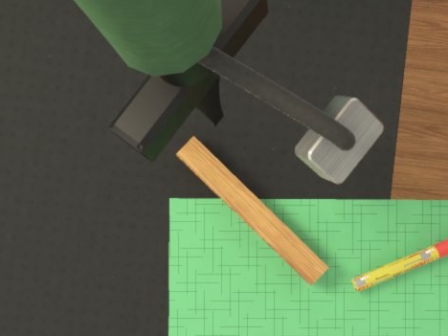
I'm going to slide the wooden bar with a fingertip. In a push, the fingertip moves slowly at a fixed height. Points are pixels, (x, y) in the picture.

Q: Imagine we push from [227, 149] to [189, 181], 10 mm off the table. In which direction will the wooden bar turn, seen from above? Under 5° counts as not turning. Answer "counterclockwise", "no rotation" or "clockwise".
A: counterclockwise
